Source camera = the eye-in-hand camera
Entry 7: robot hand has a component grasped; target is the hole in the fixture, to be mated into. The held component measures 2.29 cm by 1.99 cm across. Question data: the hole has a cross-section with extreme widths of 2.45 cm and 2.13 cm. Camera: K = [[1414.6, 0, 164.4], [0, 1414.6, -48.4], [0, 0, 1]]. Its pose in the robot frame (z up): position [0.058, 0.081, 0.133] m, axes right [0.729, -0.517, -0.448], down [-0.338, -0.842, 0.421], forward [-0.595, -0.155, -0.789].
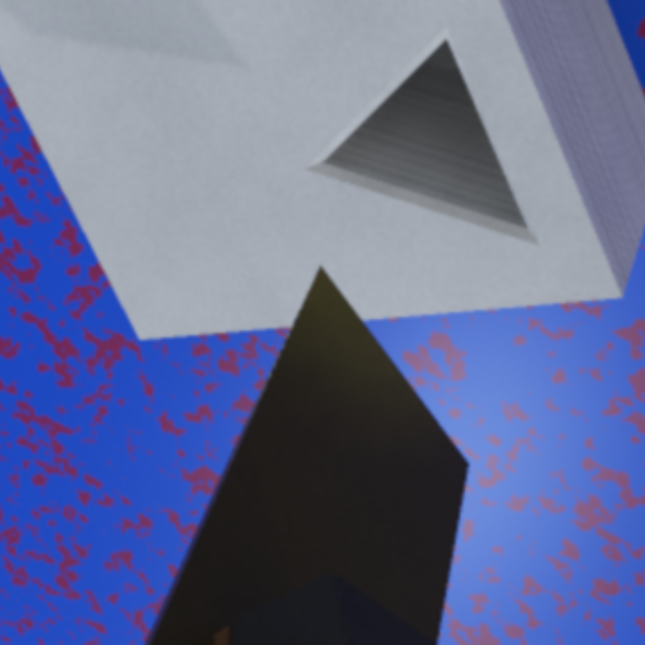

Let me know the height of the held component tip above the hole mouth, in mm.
34.1 mm

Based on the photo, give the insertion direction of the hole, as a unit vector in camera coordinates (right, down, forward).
[0.45, -0.42, 0.79]

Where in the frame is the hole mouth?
[427, 149]

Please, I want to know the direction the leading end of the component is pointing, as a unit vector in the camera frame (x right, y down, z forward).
[0.30, -0.24, 0.92]

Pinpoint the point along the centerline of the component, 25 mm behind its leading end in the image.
[278, 564]

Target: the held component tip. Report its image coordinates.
[338, 395]

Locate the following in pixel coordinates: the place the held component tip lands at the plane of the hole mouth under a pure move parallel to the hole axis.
[444, 193]

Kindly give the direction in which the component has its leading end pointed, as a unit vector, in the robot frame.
[-0.25, -0.10, -0.96]

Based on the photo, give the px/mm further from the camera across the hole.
7.1

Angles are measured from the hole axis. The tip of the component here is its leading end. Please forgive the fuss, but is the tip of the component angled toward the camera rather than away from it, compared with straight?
No

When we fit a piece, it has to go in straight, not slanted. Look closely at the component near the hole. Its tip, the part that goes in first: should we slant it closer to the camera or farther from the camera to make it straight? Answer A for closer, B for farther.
A

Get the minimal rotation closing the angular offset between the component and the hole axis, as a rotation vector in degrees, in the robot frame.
[6, -15, 0]

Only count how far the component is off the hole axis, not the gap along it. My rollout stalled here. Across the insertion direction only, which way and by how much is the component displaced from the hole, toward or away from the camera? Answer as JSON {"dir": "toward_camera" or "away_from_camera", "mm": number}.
{"dir": "away_from_camera", "mm": 4.3}

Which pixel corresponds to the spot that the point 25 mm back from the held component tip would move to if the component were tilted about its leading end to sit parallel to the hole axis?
[228, 604]

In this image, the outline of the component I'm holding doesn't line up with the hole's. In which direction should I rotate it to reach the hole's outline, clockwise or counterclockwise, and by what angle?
Clockwise, 16°.

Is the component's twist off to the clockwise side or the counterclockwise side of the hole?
counterclockwise

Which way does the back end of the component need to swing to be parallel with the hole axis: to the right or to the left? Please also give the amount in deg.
left, 4 degrees

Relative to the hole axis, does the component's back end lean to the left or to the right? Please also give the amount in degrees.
right, 4 degrees
